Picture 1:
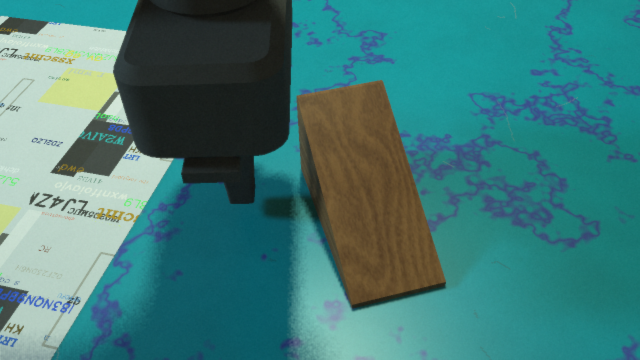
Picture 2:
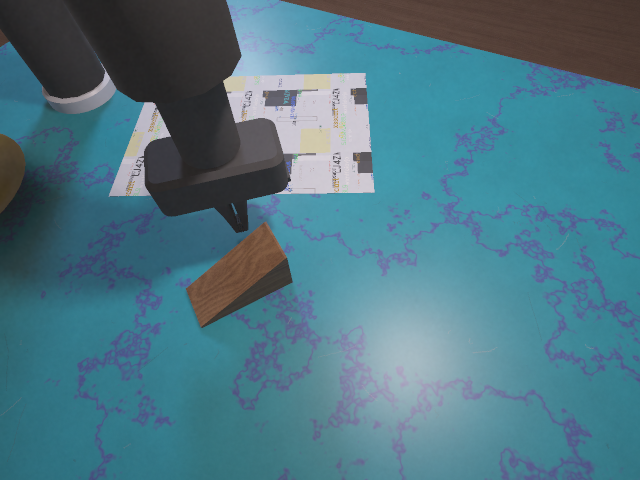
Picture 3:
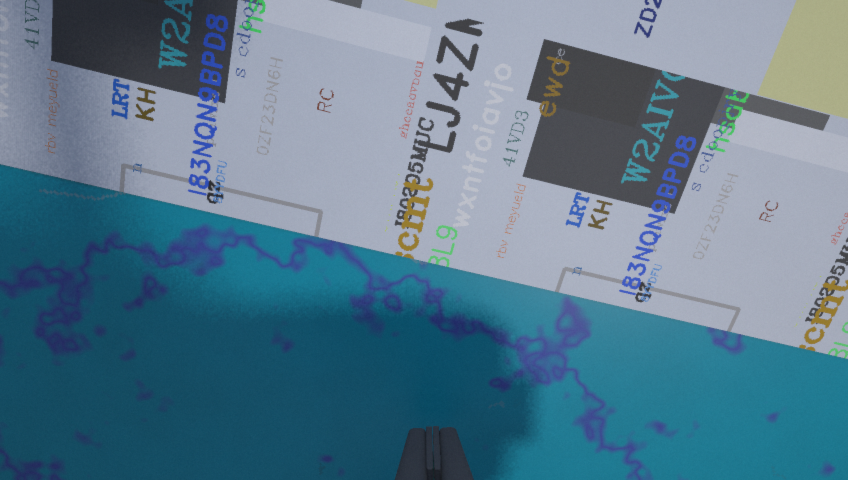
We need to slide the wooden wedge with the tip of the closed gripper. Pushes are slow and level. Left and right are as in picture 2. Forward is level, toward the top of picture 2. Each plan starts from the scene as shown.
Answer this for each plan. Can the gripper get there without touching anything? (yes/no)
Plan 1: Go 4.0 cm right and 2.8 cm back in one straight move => no
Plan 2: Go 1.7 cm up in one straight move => yes
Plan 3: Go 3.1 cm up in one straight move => yes
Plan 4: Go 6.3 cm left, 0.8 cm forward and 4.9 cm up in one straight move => yes
